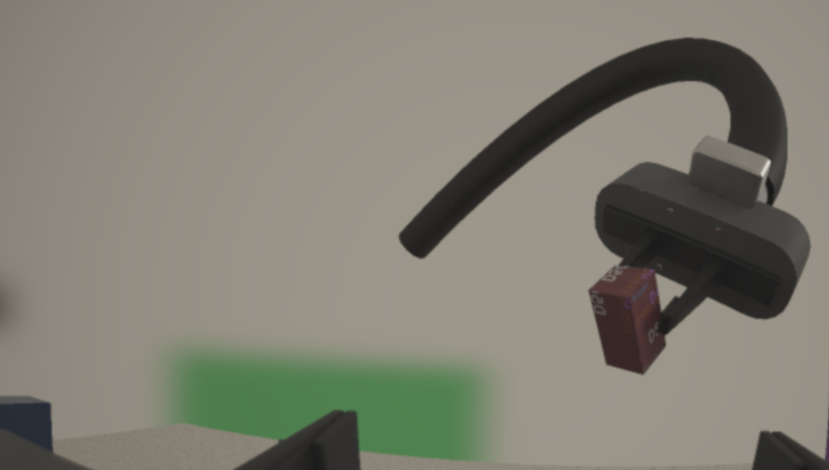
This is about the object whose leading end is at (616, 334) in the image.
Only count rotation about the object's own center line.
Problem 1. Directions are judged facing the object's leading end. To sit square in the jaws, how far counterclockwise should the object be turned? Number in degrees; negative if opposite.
-18.7
